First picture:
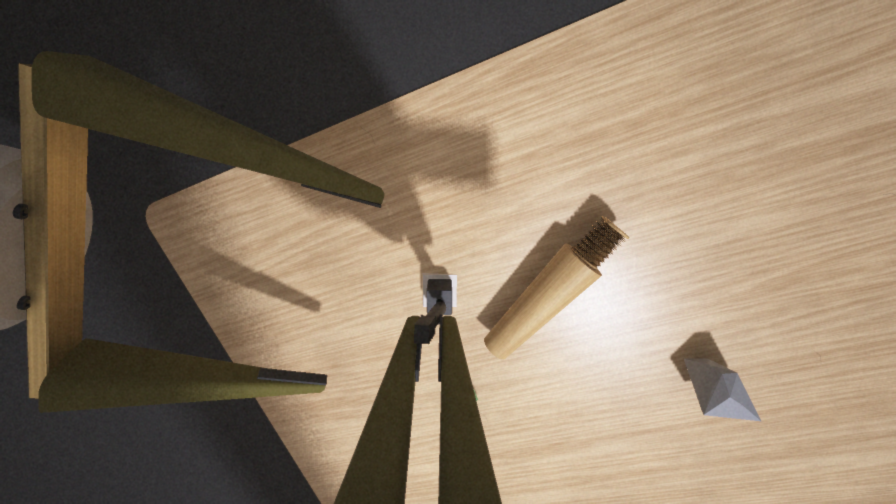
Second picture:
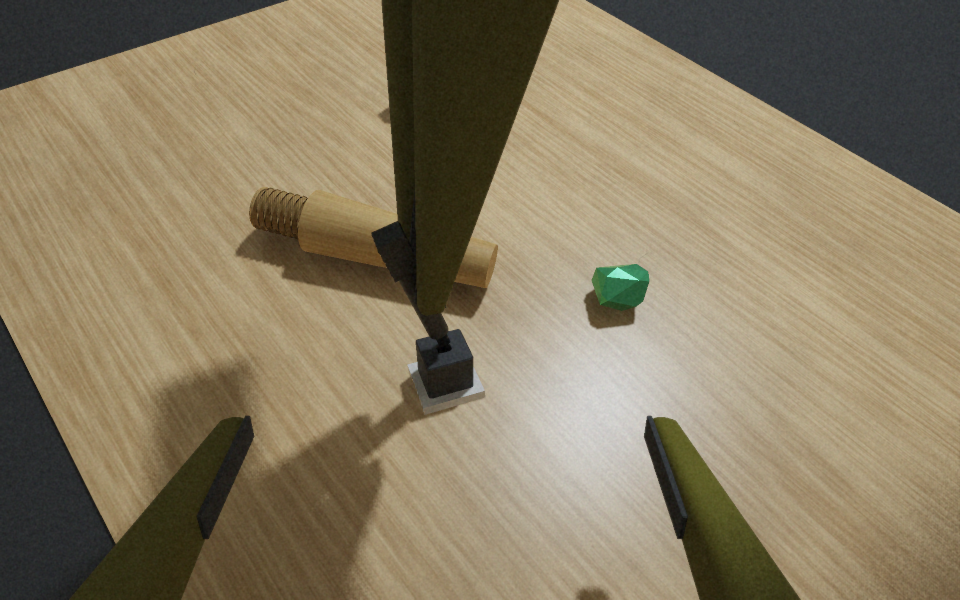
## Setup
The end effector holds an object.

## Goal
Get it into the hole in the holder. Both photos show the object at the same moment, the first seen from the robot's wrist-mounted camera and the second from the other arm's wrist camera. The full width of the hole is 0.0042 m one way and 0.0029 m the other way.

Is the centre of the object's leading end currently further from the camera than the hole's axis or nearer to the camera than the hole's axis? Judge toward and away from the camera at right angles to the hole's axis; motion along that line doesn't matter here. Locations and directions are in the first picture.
Further
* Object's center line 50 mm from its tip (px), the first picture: [423, 332]
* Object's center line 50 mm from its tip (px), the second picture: [391, 242]
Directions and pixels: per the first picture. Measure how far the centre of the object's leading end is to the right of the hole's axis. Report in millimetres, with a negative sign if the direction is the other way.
+1.6
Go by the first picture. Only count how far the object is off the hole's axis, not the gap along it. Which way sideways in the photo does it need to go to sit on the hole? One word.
left
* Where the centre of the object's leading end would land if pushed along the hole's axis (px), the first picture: [442, 304]
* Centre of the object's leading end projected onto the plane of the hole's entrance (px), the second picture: [444, 344]
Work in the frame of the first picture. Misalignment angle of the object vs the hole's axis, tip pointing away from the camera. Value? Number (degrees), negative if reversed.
+16.1
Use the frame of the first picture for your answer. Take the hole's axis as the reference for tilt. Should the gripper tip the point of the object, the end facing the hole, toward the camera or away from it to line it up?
Toward the camera
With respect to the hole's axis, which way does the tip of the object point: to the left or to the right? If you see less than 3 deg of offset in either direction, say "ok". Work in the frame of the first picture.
Right
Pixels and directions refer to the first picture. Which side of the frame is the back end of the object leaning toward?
Left
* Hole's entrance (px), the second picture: [444, 348]
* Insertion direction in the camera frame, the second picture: [-0.01, 0.72, 0.69]
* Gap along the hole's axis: 0.7 mm
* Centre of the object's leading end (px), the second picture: [444, 342]
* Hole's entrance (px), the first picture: [439, 302]
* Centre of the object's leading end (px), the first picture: [442, 304]
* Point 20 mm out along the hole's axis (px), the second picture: [441, 300]
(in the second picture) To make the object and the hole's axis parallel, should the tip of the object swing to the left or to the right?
Left
